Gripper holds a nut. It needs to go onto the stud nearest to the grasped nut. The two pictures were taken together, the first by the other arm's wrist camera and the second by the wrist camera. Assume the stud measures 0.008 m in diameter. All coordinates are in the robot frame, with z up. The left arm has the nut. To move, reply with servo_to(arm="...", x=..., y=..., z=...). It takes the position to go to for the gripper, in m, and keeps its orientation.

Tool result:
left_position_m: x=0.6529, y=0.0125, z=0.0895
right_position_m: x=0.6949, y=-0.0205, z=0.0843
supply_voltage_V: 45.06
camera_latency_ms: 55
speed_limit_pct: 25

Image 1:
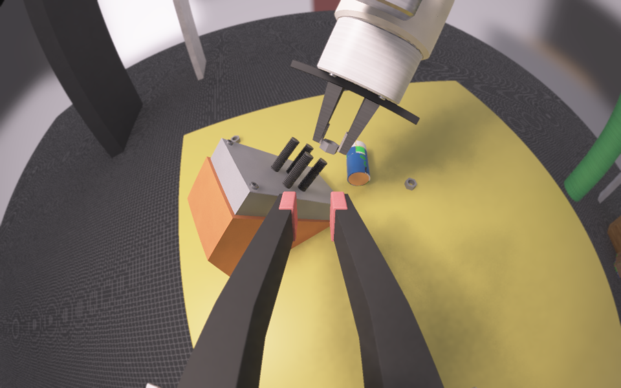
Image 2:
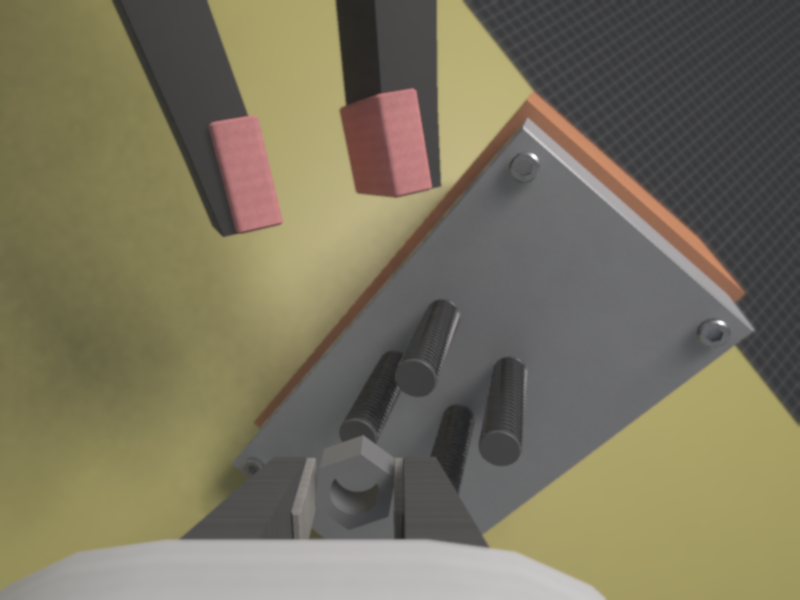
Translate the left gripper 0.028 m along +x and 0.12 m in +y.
servo_to(arm="left", x=0.6809, y=0.1325, z=0.0895)
